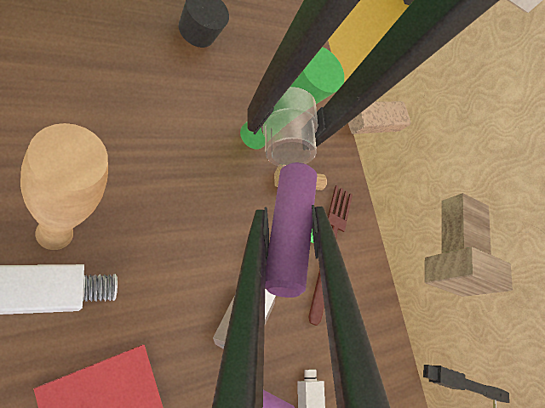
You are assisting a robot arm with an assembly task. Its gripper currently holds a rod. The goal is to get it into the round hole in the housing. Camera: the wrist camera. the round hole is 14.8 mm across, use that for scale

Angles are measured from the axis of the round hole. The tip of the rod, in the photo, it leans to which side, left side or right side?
right
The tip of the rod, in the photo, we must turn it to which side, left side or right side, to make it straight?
left
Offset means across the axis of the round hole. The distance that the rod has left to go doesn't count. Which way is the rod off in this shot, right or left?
It's off to the right.
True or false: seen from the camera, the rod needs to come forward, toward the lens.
True
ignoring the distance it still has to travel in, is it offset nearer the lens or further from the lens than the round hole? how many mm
further from the lens, 2 mm
